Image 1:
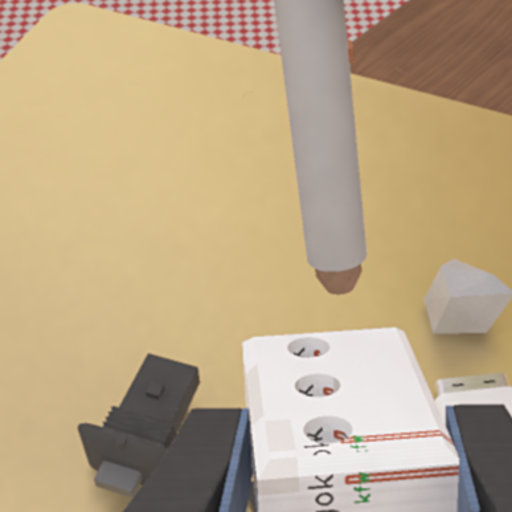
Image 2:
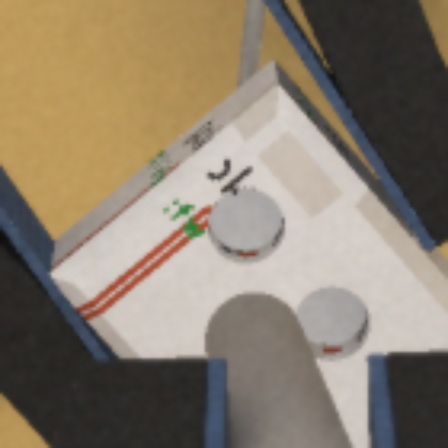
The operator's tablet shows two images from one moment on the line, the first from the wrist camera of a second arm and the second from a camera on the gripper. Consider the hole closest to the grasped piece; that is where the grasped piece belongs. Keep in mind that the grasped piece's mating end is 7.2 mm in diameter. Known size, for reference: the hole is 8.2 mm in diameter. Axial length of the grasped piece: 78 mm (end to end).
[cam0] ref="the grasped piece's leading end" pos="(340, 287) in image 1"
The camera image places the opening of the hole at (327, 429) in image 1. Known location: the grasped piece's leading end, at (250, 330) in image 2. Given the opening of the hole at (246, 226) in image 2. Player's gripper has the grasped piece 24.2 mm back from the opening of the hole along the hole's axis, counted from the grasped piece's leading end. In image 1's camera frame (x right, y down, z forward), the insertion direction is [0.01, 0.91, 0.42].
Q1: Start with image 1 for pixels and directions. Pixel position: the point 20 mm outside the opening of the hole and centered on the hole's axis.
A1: (326, 320)
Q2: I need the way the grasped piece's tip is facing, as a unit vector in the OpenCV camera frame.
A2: [0.11, 0.86, 0.50]
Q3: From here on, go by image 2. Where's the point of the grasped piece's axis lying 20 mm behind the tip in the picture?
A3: (263, 373)
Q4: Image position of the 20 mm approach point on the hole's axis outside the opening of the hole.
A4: (251, 280)
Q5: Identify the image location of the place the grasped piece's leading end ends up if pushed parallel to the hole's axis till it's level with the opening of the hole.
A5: (244, 260)
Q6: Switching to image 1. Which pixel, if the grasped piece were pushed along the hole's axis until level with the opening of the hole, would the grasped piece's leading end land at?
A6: (340, 419)
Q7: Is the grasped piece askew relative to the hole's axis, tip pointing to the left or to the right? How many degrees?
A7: 5° right
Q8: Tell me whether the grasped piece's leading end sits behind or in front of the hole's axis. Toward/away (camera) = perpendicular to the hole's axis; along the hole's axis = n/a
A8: behind
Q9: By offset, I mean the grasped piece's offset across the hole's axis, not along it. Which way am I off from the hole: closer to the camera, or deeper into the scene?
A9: Deeper into the scene.
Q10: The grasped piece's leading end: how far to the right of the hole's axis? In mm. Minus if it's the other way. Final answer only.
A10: 2.1
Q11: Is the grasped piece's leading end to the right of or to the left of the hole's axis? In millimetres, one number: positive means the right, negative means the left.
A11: 2.1
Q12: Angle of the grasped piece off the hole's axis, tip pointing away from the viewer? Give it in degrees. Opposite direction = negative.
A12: 5
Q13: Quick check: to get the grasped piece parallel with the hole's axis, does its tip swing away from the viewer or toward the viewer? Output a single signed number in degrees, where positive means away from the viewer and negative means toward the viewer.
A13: -5
